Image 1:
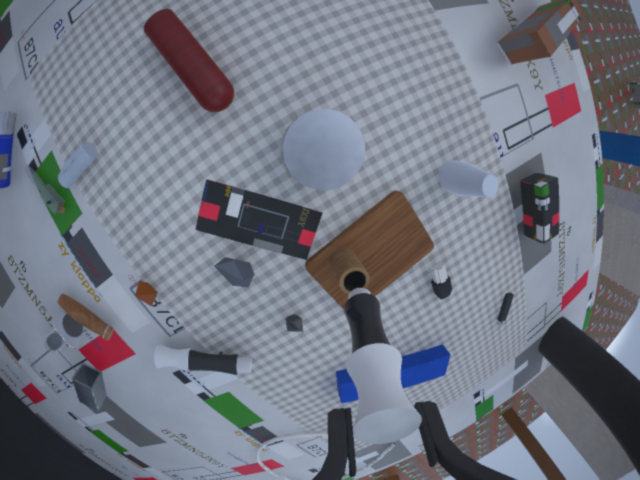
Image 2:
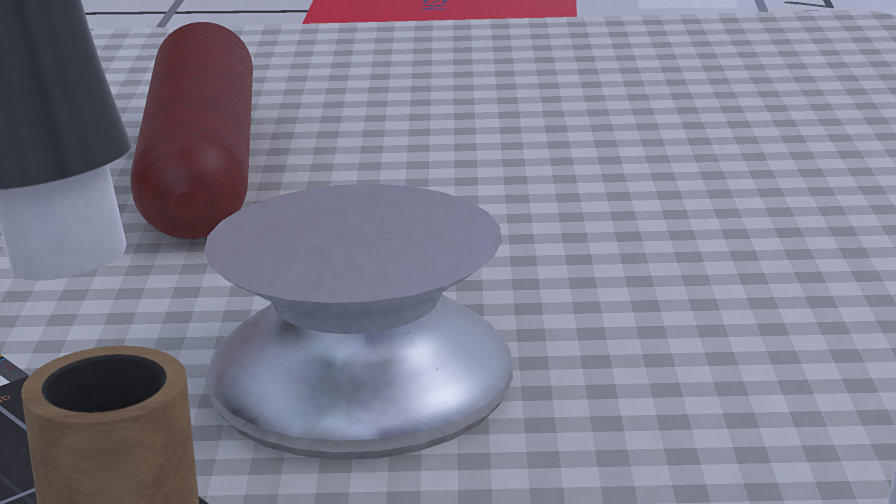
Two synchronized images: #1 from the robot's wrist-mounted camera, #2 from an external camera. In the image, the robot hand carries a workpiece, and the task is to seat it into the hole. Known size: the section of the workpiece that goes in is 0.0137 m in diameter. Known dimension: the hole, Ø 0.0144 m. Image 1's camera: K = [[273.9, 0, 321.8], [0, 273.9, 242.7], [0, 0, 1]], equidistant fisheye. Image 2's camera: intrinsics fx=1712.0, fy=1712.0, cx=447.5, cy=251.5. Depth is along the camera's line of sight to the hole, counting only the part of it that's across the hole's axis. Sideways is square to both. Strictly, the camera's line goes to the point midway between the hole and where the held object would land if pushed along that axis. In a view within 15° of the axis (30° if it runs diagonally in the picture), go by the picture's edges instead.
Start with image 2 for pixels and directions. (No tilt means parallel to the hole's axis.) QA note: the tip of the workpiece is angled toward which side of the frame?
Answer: Right
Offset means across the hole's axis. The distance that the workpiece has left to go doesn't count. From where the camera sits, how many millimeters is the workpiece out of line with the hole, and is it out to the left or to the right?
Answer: 2.3 mm, to the left
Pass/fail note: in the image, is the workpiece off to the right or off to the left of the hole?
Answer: Off to the left
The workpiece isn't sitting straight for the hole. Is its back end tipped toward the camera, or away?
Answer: Away
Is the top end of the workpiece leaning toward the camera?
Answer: No
